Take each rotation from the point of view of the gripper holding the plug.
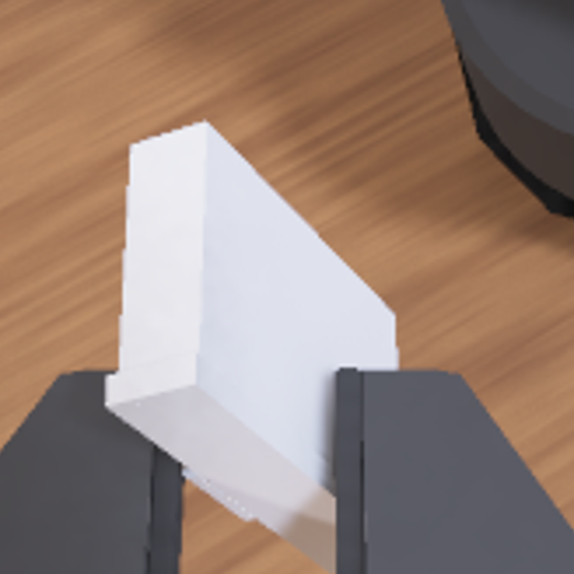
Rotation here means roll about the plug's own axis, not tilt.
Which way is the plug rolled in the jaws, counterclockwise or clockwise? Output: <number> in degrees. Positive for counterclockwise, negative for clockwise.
28
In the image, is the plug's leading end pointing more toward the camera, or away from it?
away
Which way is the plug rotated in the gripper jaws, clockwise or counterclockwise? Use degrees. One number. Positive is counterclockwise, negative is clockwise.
28
